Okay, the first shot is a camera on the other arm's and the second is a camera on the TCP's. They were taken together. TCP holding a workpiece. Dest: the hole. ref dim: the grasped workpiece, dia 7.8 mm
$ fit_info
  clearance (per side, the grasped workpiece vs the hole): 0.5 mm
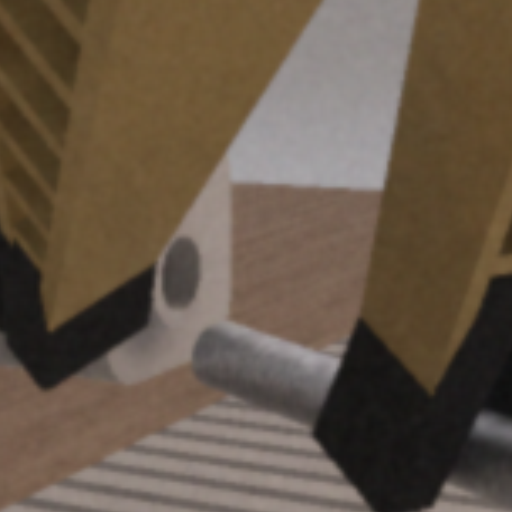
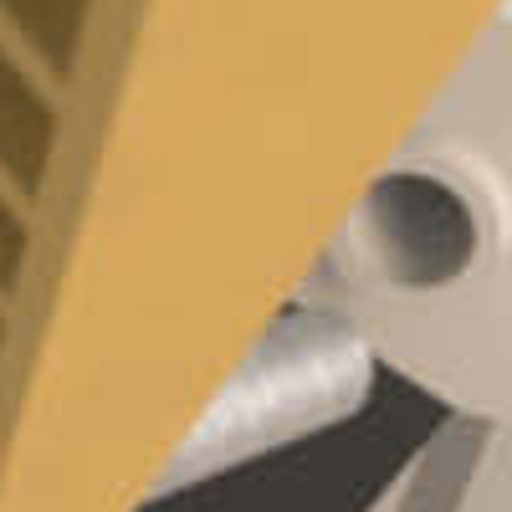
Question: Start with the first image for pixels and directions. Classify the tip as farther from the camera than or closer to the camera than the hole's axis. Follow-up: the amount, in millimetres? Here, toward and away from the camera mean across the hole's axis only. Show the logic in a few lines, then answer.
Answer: The first image: tip at [220, 354], hole at [181, 274]
The second image: tip at [325, 362], hole at [411, 231]
Let g be the gap along the axis, d the offset away from the first image's camera, and s the offset downward in the first image
s ≈ 8.6 mm
In the first image it looks 5.4 mm out along the axis: 0.86 g + 0.5 d - 0.01 s = 5.4
In the second image it looks -1.0 mm across the axis (right is positive): 0.93 d - 0.38 s = -1.0
Solving: g = 5.0 mm, d = 2.4 mm
=> farther, 2.4 mm

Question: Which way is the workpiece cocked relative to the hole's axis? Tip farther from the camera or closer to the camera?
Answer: farther

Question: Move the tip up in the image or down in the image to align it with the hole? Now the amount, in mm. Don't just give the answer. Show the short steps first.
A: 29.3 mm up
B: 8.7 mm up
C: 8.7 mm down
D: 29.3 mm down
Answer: Tip at [220, 354], hole at [181, 274]
Gap along the axis ≈ 5.0 mm
Pushed straight in, it lands at [182, 350]
Its miss has a component of 75.2 px down in the image
Scale that way ≈ 8.69 px/mm
Offset = 75.2 / 8.69 = 8.7 mm
=> B

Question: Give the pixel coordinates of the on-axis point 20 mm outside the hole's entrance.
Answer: [341, 290]

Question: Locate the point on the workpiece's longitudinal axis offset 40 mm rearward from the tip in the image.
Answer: [456, 443]

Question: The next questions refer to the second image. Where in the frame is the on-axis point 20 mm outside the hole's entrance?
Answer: [321, 400]

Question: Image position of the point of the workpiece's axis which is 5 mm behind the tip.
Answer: [277, 381]

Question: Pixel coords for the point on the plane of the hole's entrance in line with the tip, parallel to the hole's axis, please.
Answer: [346, 322]

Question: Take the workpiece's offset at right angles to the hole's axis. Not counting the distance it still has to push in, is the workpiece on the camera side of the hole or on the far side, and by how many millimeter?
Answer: On the far side, 8.9 mm.

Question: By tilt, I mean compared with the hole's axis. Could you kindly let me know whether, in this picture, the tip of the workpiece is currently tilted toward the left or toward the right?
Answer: The tip is tilted toward the right.
